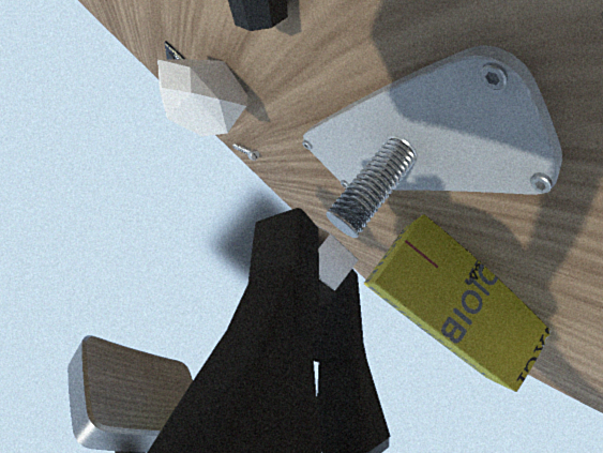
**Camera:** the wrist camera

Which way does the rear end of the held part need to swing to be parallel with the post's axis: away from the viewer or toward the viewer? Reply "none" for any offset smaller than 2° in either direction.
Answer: none
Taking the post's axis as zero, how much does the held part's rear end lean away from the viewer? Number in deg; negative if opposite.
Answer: 0
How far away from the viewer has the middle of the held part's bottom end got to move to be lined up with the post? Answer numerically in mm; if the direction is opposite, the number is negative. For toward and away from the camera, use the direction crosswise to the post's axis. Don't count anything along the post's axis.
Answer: 0.1
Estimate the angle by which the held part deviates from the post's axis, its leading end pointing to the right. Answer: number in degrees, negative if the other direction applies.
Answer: 0
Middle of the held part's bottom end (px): x=329, y=240
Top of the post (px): x=341, y=225
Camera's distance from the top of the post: 8.1 cm
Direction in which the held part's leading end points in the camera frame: [0.62, -0.77, 0.16]
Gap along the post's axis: 5.5 mm
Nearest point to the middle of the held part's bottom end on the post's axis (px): x=329, y=240
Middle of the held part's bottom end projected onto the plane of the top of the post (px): x=341, y=226
